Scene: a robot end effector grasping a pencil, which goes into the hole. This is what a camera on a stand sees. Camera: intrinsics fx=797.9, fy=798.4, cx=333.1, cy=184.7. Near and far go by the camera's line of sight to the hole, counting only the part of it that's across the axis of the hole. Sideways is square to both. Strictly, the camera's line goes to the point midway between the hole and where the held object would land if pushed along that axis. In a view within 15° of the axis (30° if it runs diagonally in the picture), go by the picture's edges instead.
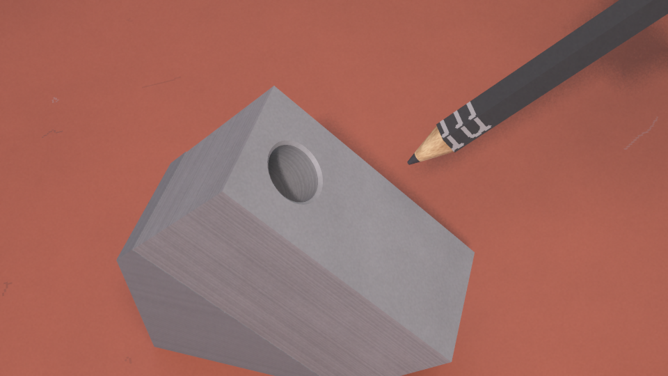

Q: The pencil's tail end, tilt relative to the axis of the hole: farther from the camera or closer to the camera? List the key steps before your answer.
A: If it were straight, the pencil would be seen about 52° from end-on
It's seen about 70° from end-on
Its tail end leans 70 - 52 = 18° farther from the camera, so its leading end points closer to the camera
So: farther
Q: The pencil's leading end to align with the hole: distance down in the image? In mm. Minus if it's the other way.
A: -11.9
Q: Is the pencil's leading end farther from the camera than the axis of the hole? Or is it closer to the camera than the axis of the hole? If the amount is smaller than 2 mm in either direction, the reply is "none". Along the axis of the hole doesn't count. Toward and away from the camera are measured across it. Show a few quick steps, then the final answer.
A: Leading end at (408, 163), hole at (295, 172)
Gap along the axis ≈ 25.0 mm
Pushed straight in, it lands at (342, 198)
Its miss has a component of 27.4 px farther from the camera
Scale that way ≈ 2.73 px/mm
Offset = 27.4 / 2.73 = 10.0 mm
So: farther
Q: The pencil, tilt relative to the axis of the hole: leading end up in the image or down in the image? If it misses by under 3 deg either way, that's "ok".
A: down
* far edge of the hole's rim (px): (314, 161)
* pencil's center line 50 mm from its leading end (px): (591, 41)
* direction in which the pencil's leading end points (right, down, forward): [-0.74, 0.51, 0.43]
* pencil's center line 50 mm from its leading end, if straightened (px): (584, 69)
